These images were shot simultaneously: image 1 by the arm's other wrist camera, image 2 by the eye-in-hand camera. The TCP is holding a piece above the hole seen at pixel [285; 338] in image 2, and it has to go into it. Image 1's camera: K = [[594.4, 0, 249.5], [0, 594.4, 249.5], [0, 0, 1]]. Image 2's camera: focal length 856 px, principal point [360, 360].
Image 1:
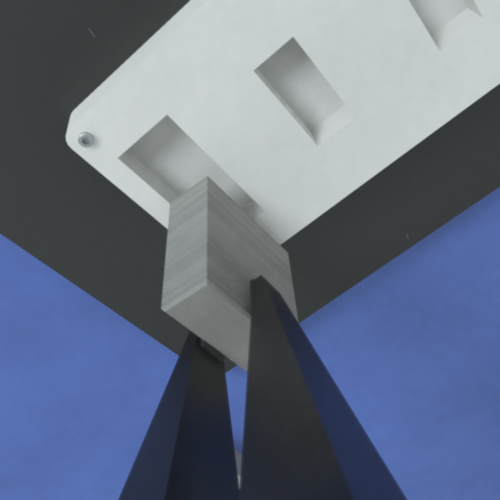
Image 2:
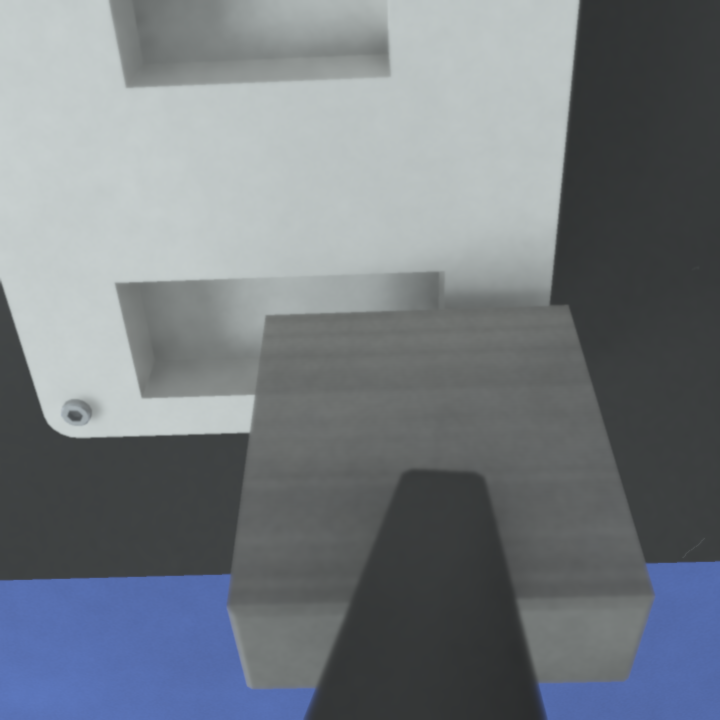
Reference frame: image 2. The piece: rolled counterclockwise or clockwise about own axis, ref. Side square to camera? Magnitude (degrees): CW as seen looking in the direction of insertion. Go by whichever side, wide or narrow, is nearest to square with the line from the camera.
Clockwise, 3°
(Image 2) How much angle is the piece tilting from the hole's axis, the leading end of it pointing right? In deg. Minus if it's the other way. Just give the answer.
0
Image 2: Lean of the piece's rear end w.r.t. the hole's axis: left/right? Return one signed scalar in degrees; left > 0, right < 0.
0
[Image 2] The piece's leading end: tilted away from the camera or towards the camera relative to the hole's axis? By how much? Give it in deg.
Towards, 7°
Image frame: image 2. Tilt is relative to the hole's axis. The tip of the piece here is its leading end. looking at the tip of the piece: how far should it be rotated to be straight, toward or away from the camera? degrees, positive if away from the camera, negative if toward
+7°
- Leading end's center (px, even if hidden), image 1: [231, 227]
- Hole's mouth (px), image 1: [194, 185]
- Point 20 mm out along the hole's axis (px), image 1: [199, 220]
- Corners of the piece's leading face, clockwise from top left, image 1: [173, 201], [207, 177], [284, 251], [252, 271]
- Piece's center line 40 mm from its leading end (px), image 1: [235, 315]
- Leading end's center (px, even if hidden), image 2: [415, 349]
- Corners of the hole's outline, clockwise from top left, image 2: [114, 282], [444, 271], [442, 389], [141, 398]
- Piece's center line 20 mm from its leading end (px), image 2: [423, 450]
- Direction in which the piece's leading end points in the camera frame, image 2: [0.00, -0.66, 0.75]
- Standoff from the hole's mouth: 2.4 mm
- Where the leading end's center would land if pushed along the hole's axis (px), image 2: [415, 340]
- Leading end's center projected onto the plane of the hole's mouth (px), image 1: [230, 223]
